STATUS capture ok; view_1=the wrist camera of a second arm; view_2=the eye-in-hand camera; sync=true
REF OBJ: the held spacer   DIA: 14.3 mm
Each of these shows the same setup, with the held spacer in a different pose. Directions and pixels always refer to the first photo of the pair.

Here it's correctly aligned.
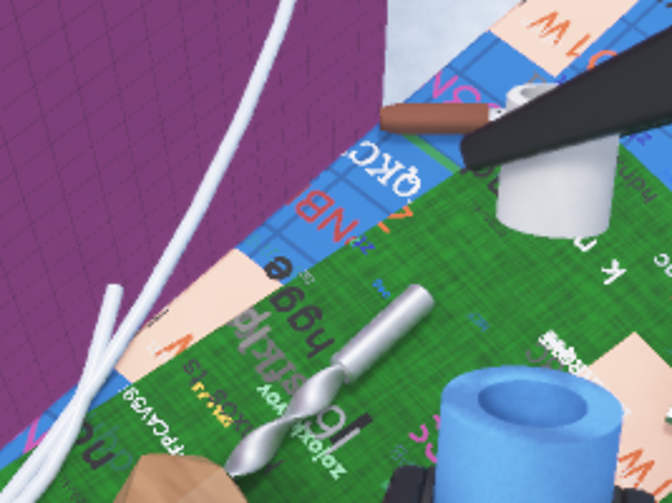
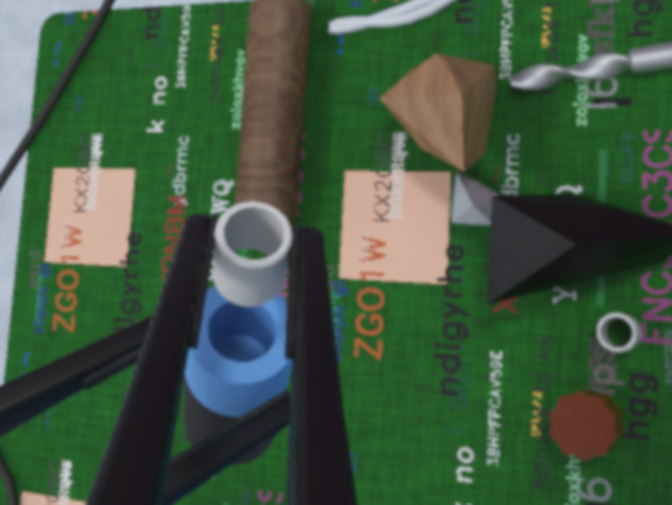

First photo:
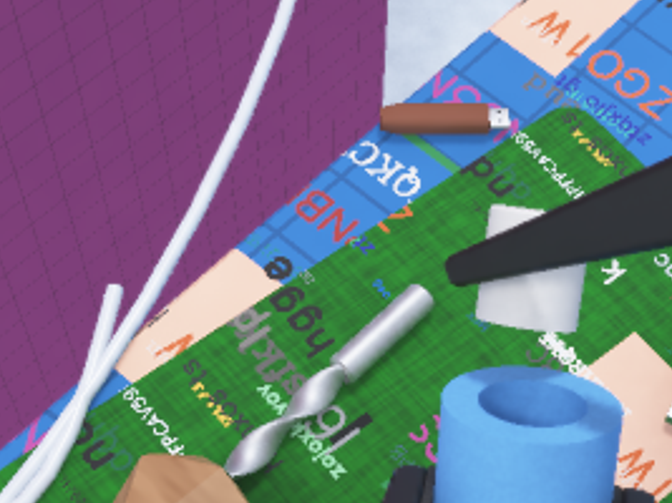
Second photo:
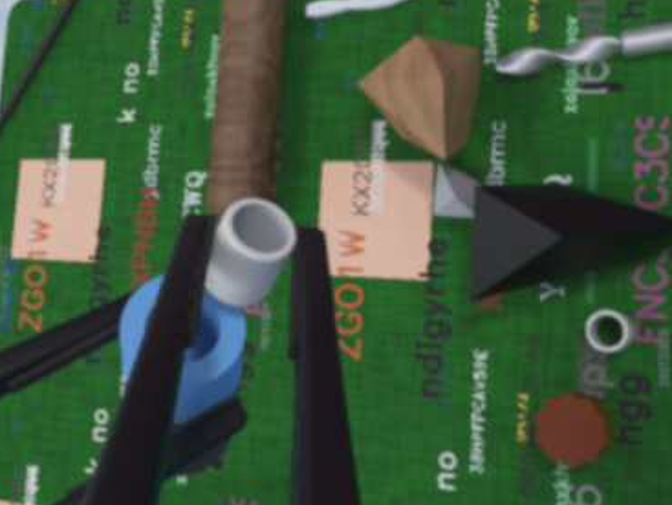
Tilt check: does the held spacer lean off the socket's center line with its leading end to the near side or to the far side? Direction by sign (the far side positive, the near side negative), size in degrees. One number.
-16
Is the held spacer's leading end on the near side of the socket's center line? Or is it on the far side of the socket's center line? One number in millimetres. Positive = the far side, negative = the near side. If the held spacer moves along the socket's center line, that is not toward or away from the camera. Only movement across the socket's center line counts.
13.0
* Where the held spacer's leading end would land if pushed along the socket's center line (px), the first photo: (521, 363)
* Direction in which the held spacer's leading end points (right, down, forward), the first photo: [-0.14, 0.98, 0.13]

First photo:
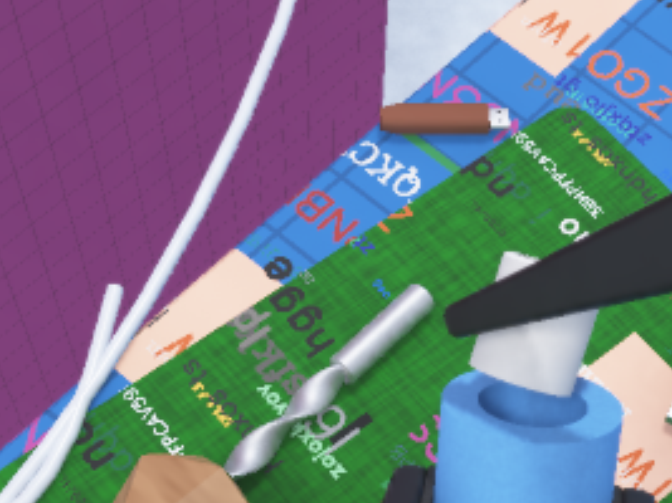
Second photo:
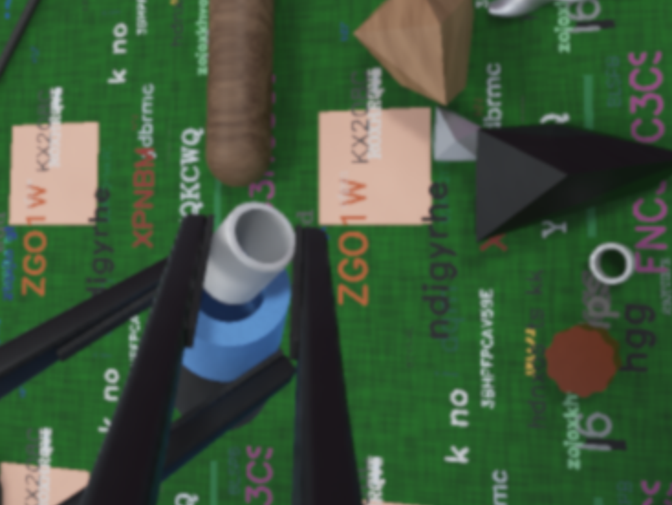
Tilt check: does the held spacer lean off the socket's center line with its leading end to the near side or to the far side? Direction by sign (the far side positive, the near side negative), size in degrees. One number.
-16
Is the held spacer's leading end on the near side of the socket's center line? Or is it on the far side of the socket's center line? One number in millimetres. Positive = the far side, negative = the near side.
1.6
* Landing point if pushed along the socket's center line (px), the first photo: (518, 396)
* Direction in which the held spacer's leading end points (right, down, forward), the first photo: [-0.30, 0.95, 0.12]

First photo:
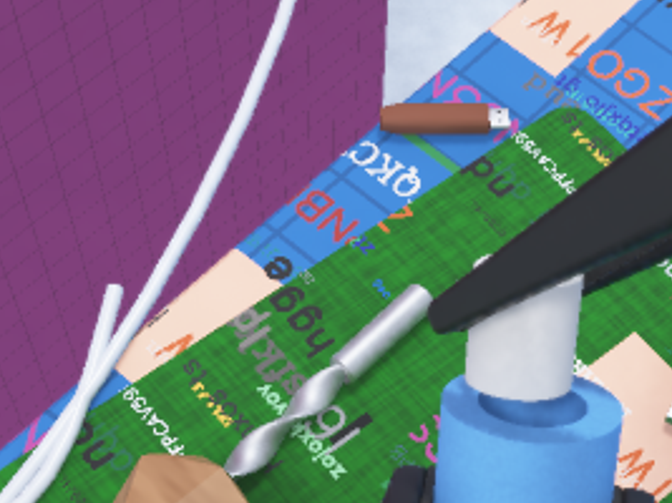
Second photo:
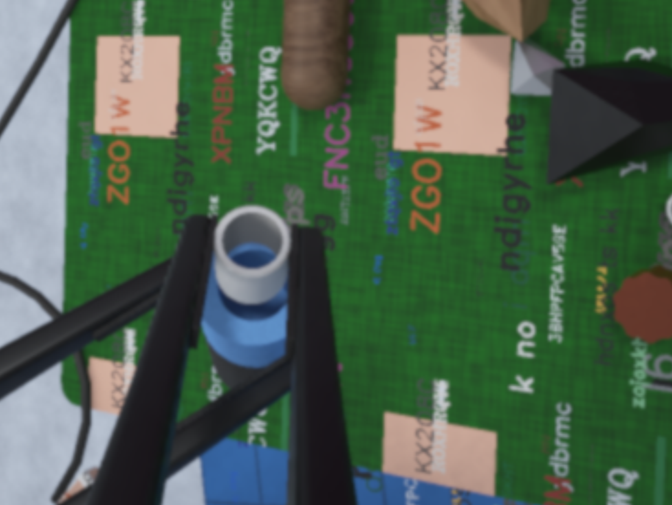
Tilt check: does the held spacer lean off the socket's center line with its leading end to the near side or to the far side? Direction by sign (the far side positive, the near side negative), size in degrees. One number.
-3
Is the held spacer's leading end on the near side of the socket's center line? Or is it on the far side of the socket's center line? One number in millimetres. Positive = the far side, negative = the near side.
0.8
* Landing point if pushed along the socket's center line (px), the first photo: (516, 398)
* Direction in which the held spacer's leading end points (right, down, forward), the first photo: [-0.09, 0.93, 0.35]

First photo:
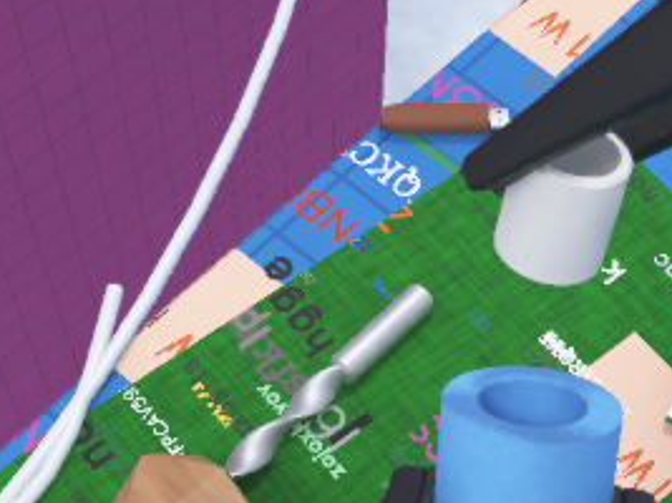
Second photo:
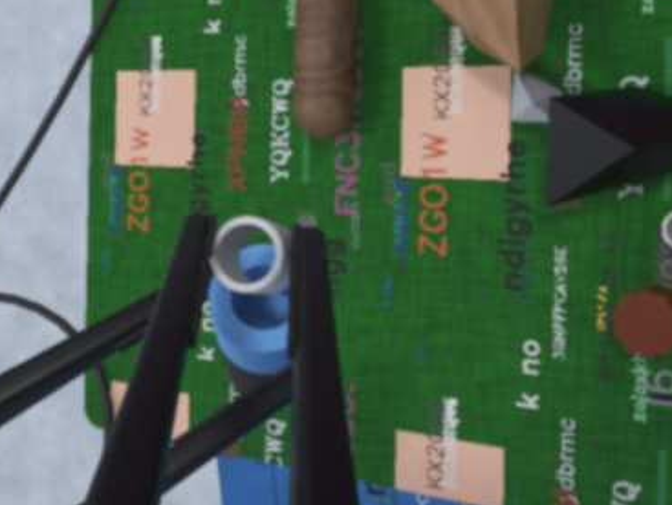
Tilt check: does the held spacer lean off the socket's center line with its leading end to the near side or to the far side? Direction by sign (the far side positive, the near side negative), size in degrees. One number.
19
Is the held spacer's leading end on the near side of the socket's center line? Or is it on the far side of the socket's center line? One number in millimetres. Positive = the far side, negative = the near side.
1.7
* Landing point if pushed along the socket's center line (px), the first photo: (532, 397)
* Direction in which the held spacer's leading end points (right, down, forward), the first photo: [-0.21, 0.71, 0.67]
